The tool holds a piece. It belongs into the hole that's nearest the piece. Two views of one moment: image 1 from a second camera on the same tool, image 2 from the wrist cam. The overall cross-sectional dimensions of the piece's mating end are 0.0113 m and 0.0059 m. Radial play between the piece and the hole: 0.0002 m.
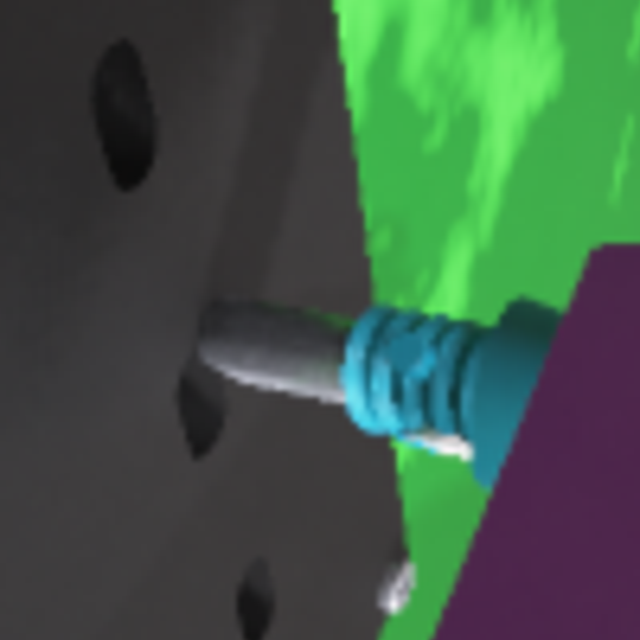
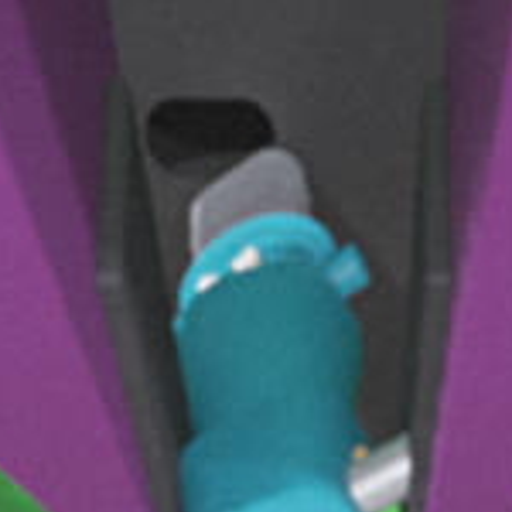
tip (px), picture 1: (230, 338)
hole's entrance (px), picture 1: (202, 402)
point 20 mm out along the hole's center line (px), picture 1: (433, 464)
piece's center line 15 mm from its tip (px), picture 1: (399, 371)
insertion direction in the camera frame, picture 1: [-0.96, -0.24, 0.13]
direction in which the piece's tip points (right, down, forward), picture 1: [-0.96, -0.18, 0.21]
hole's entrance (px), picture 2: (210, 138)
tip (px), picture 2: (248, 200)
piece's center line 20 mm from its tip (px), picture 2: (262, 332)
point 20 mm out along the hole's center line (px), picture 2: (196, 271)
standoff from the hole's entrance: 0.6 mm
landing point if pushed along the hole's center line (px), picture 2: (248, 196)
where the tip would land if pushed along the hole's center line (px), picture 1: (223, 336)
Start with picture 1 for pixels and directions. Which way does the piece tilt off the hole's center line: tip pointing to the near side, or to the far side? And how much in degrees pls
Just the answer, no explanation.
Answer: far side, 5°
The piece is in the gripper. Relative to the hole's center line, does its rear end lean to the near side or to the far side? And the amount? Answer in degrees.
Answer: near side, 5°
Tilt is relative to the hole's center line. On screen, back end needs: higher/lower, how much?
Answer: Lower, 3°
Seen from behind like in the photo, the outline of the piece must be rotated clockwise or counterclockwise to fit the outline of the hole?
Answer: clockwise
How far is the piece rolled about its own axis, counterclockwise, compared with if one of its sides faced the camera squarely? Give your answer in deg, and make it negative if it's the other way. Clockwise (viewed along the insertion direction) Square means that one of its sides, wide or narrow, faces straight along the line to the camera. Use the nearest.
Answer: -10
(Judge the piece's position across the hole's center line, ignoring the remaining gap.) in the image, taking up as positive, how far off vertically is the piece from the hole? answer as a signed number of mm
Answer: +5.6 mm
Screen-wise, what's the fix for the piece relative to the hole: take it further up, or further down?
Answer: Take it further down on the screen.
